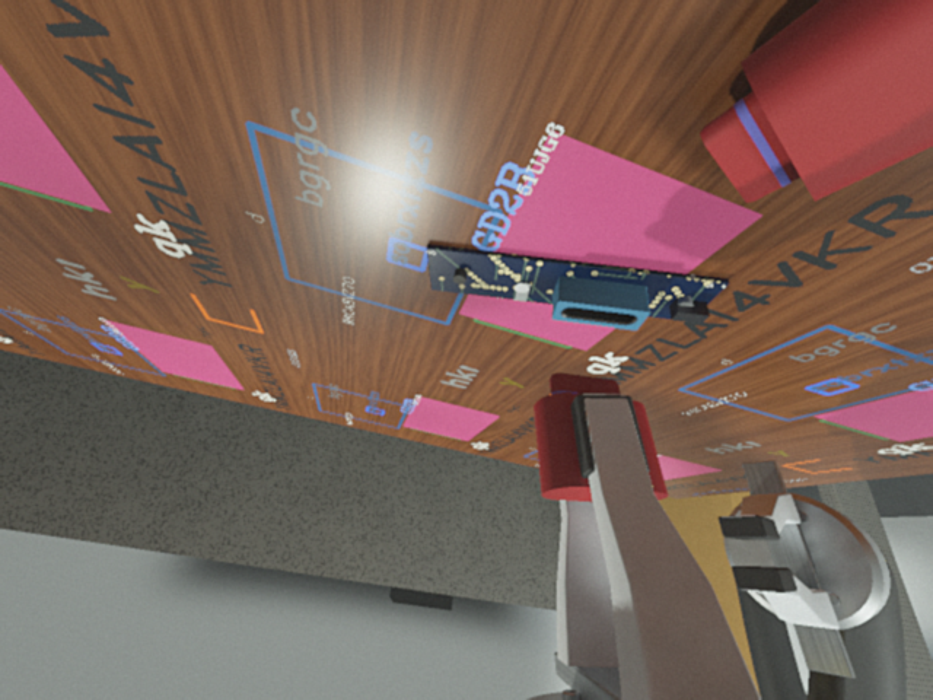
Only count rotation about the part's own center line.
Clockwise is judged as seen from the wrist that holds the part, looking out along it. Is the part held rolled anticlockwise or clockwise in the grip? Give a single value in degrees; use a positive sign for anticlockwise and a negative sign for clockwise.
-13
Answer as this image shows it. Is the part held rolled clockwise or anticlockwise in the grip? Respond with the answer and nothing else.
Clockwise
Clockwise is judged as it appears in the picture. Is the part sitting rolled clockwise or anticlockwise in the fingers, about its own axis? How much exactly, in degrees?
Clockwise, 13°
